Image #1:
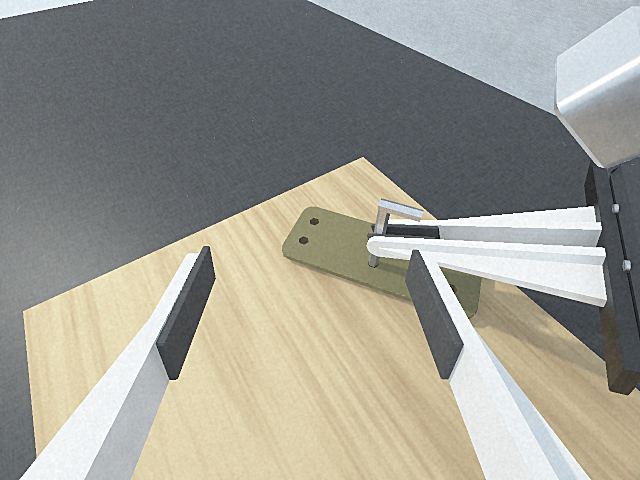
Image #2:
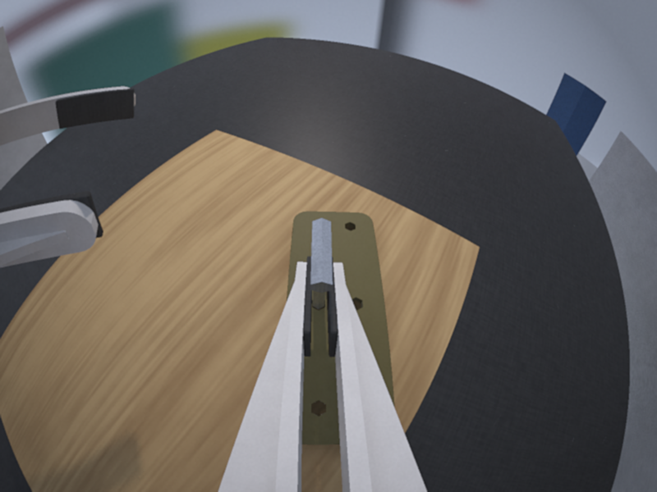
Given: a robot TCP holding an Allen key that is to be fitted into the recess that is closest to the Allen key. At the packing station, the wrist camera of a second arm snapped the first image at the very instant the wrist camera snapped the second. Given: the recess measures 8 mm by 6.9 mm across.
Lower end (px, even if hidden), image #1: [373, 263]
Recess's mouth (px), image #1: [373, 263]
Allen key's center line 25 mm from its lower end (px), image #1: [377, 241]
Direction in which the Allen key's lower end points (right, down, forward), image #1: [0.01, 0.61, 0.79]
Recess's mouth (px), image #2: [318, 303]
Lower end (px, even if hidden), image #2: [318, 303]
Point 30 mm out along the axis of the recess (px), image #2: [319, 275]
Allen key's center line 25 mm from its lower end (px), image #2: [319, 280]
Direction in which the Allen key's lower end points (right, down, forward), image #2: [-0.05, 0.58, 0.81]
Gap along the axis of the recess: 0.2 mm
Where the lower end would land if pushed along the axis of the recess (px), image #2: [318, 303]
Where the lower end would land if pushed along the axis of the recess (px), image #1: [373, 263]
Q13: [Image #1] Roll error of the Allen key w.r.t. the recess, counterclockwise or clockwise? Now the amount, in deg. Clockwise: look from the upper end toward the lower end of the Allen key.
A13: 0°
